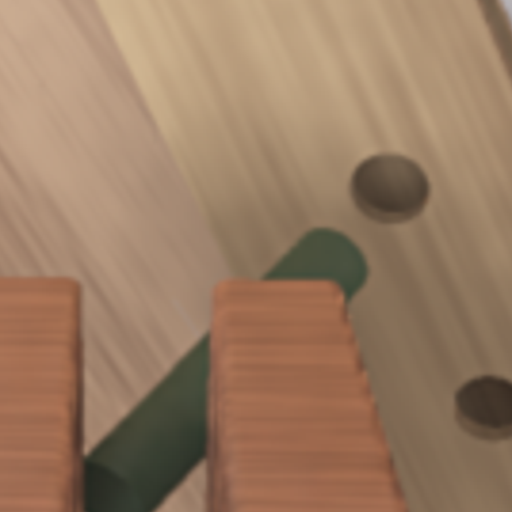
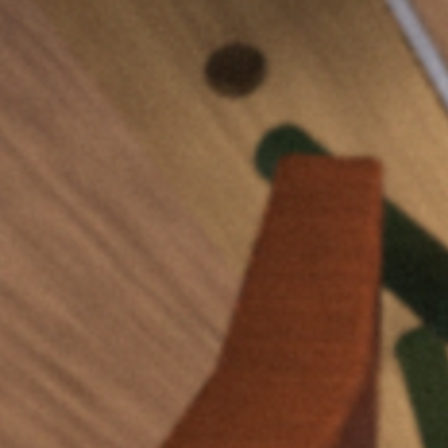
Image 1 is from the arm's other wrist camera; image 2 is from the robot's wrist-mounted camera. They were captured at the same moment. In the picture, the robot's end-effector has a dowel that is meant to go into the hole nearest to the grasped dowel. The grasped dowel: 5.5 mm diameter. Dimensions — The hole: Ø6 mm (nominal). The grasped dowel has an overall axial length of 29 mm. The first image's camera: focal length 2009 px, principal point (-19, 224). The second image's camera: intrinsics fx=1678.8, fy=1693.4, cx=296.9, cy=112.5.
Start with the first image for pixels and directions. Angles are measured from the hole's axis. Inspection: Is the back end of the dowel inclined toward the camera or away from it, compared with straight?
The back end is inclined 12° away from the camera.
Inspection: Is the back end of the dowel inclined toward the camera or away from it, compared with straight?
The back end is inclined 12° away from the camera.
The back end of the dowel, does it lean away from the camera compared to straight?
Yes
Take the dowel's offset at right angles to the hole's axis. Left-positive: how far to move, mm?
-2 mm
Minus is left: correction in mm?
2 mm
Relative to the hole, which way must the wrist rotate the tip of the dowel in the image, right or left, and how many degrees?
Left, 18 degrees
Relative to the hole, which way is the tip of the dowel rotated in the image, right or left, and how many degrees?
Right, 18 degrees
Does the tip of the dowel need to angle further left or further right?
Further left
